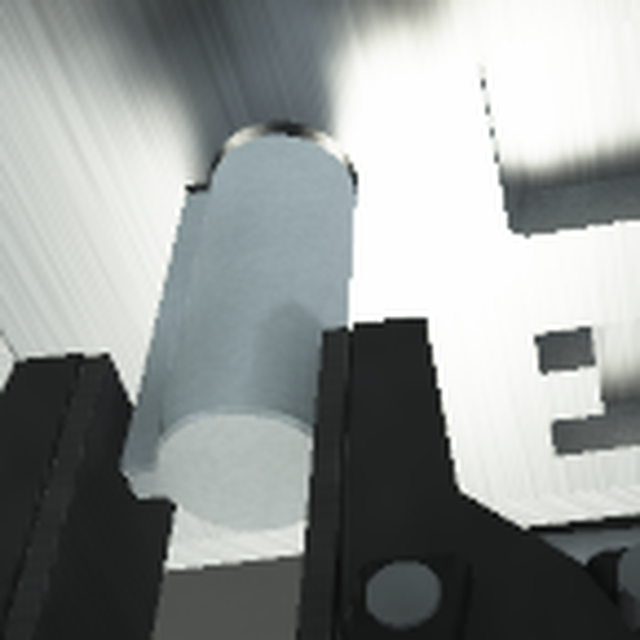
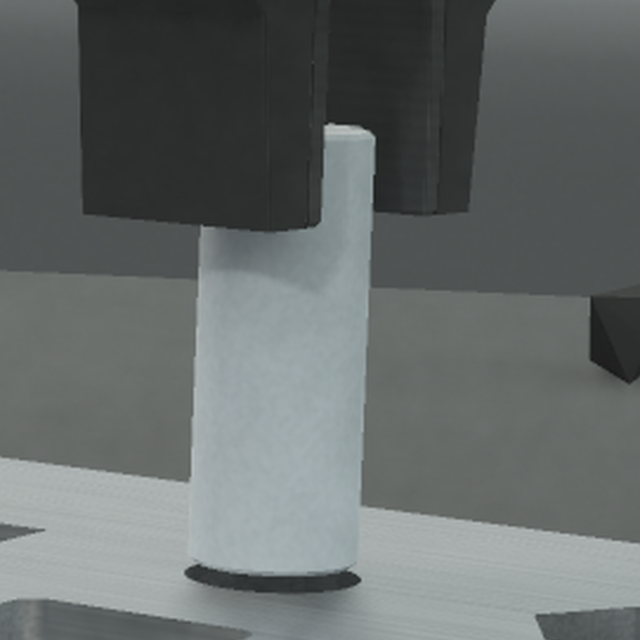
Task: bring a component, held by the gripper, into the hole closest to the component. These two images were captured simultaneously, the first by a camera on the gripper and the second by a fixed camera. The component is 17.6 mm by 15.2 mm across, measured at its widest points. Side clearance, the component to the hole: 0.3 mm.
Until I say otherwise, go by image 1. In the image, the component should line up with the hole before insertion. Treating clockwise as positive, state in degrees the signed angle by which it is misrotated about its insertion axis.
+3°

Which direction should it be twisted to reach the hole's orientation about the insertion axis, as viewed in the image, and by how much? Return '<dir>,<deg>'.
counterclockwise,3

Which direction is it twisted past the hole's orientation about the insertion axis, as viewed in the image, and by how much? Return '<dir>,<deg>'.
clockwise,3
